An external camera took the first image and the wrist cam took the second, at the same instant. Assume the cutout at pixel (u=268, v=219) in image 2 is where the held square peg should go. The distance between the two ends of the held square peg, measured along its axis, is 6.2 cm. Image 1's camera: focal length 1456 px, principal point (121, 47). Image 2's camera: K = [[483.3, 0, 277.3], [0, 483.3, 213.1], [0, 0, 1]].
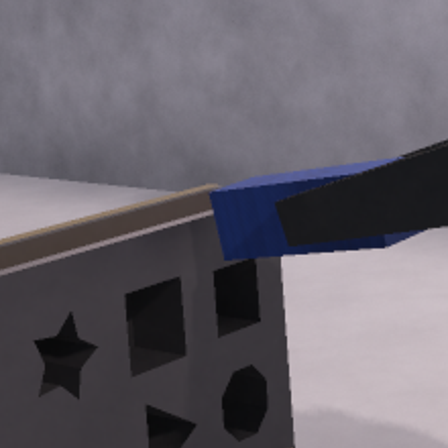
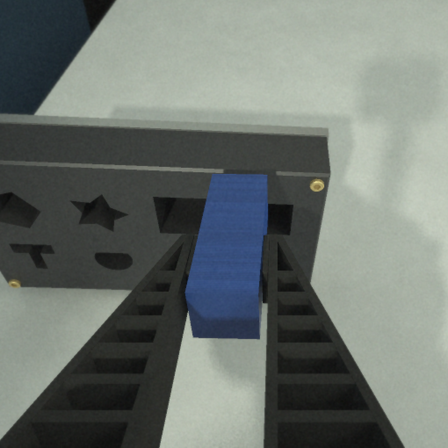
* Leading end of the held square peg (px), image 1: (239, 218)
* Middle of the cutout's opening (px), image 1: (237, 296)
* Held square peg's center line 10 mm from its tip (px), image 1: (263, 215)
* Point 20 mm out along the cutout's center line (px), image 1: (286, 303)
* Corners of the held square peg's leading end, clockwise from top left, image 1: (208, 192), (253, 176), (268, 243), (224, 260)
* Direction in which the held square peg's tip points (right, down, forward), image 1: [-0.68, 0.16, 0.72]
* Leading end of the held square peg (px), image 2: (241, 196)
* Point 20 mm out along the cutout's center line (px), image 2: (267, 253)
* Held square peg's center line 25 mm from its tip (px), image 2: (235, 237)
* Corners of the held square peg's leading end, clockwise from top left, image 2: (212, 173), (267, 174), (267, 217), (216, 216)
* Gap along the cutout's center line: 13.5 mm
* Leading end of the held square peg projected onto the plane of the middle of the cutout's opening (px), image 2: (242, 173)
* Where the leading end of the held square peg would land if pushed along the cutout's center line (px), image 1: (206, 215)
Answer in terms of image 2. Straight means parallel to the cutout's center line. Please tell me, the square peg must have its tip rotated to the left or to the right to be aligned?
To the left.
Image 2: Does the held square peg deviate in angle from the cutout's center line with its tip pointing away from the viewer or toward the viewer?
Away
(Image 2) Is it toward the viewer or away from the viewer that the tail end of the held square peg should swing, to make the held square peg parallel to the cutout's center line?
Away
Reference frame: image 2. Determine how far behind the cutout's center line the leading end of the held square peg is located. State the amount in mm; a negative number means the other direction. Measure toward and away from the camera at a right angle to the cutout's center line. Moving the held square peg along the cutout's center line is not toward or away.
-29.2
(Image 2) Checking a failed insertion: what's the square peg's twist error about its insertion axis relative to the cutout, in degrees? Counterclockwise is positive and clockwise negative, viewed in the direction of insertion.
3°
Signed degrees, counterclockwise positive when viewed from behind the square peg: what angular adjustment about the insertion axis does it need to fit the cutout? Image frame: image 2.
-3
